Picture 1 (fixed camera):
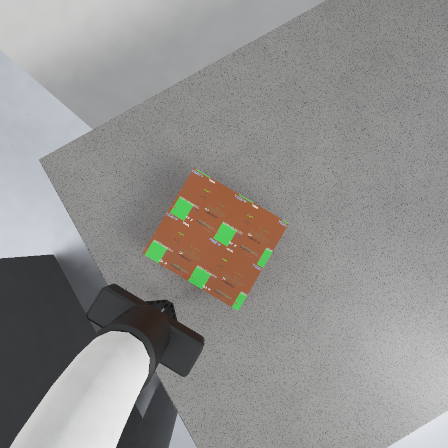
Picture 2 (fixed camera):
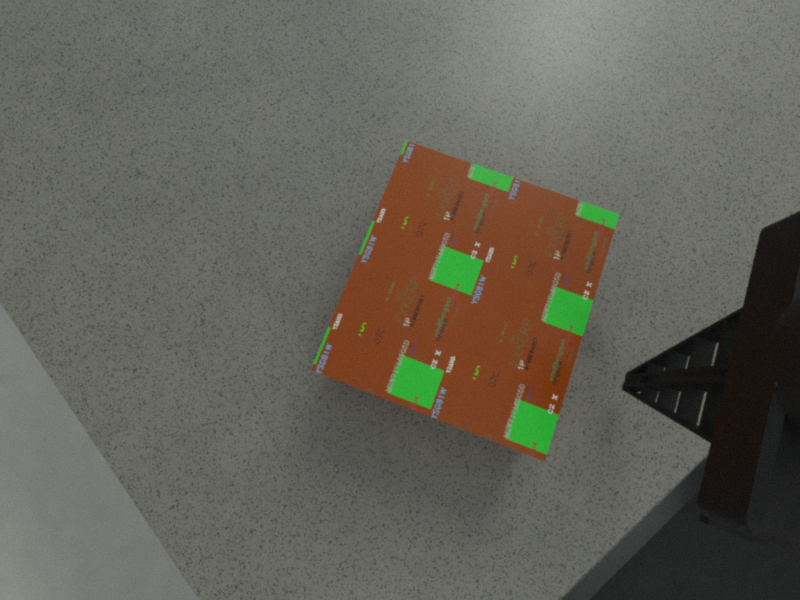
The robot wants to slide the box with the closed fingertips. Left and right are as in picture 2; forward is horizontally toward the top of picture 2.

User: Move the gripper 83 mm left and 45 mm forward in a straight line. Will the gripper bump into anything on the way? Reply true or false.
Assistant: true
